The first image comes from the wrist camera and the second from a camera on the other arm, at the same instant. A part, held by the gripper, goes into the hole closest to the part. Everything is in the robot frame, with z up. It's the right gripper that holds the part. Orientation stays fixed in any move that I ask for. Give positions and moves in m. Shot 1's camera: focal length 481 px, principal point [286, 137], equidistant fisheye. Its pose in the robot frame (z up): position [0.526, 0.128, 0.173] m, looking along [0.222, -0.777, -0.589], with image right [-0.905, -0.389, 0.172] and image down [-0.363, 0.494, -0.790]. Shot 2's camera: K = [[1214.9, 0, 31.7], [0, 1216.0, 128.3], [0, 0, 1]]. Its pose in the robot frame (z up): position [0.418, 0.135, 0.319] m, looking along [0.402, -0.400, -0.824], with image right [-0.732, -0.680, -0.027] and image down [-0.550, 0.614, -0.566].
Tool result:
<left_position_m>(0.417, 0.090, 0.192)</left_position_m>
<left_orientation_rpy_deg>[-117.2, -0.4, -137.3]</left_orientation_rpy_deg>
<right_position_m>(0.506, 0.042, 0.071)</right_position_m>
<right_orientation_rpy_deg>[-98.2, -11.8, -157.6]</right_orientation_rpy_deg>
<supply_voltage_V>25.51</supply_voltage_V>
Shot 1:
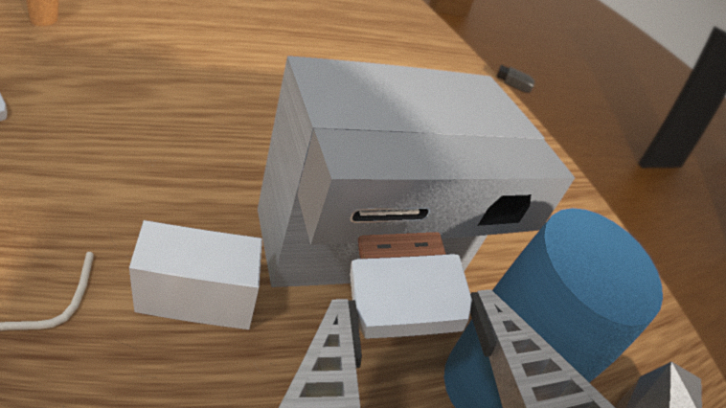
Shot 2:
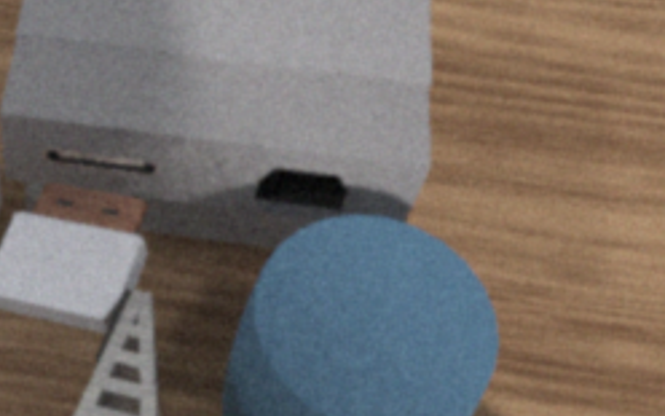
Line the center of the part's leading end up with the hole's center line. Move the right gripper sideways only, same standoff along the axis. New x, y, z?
(0.506, 0.042, 0.072)
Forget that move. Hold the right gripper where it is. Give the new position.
(0.506, 0.042, 0.071)
